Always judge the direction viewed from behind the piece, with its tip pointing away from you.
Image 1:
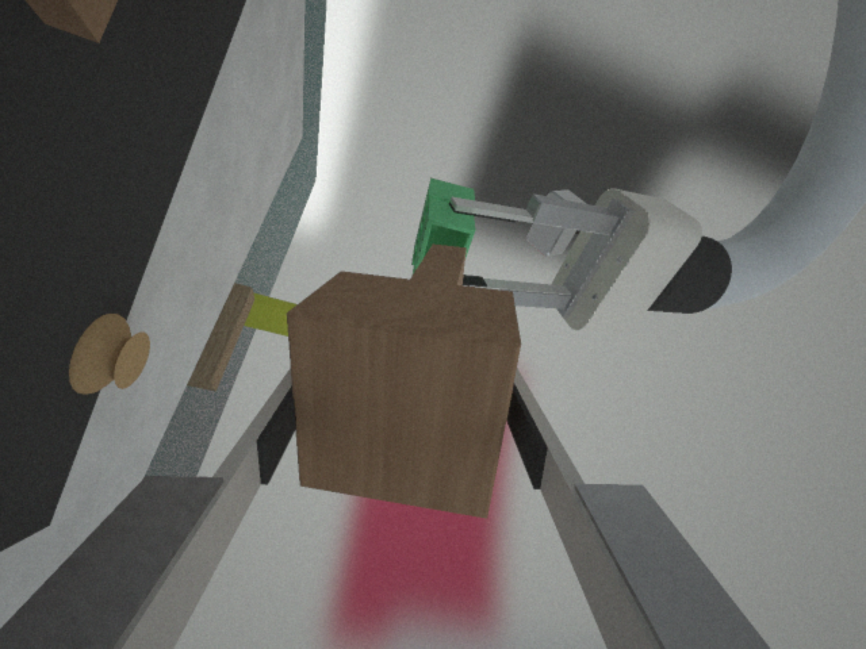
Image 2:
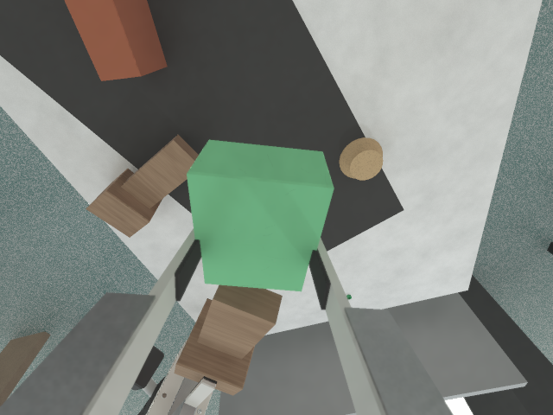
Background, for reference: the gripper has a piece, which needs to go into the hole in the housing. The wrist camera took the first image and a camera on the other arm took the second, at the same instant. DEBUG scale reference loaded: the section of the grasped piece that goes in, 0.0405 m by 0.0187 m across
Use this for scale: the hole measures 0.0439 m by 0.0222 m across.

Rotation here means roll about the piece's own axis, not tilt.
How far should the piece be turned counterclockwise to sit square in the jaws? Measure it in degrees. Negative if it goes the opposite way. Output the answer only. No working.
1
